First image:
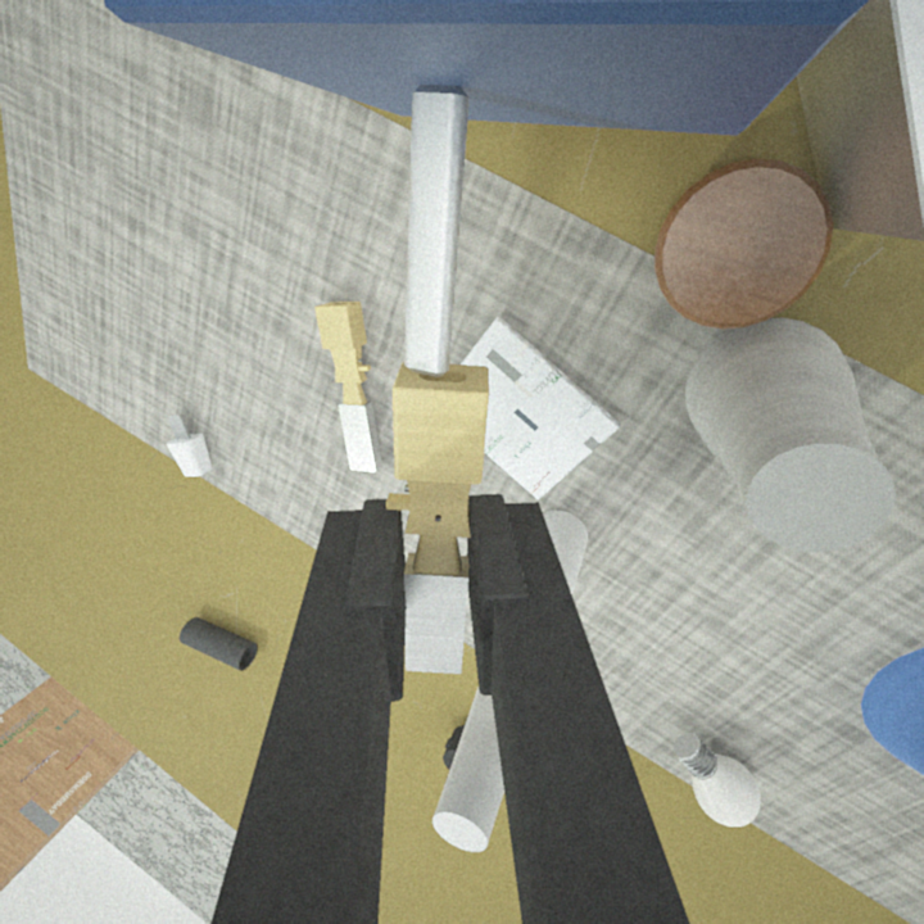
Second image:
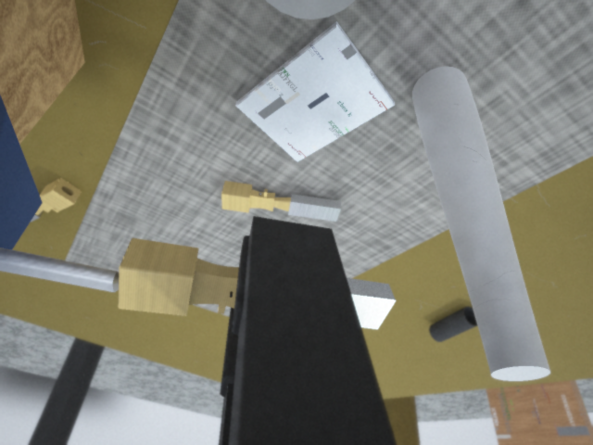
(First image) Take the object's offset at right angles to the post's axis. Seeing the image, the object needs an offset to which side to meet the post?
The left
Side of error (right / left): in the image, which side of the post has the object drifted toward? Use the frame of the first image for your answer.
Right
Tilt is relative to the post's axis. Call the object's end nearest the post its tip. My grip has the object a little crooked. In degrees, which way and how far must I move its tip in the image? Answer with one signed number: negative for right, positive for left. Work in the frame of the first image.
-2.1°
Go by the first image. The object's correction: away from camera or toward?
Toward the camera.
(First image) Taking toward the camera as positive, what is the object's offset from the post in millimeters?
-1.0 mm
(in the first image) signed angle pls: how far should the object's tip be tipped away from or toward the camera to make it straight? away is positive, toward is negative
+3.7°
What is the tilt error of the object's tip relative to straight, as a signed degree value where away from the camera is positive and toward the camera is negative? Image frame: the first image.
-3.7°
